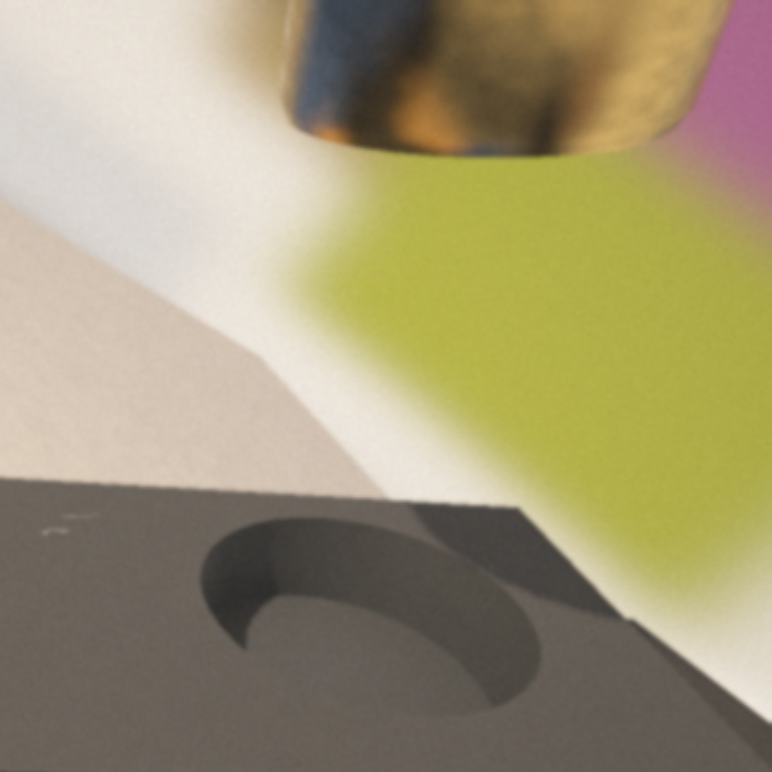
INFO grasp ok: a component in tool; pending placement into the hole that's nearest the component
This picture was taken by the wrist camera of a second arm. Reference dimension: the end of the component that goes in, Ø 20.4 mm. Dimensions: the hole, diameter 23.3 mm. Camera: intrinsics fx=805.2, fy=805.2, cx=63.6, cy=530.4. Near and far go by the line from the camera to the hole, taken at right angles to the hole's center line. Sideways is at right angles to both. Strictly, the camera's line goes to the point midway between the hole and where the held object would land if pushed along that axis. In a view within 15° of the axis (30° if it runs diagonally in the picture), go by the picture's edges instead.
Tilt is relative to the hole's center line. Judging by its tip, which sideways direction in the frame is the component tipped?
Right
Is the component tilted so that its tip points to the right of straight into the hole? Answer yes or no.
yes
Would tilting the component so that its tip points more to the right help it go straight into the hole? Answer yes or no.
no
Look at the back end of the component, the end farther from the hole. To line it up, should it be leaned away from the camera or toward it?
Away
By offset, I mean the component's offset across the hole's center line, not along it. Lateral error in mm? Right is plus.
-2 mm
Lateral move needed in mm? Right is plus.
2 mm
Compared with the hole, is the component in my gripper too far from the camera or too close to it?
It's too far from the camera.
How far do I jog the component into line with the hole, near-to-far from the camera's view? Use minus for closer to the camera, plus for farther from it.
-2 mm
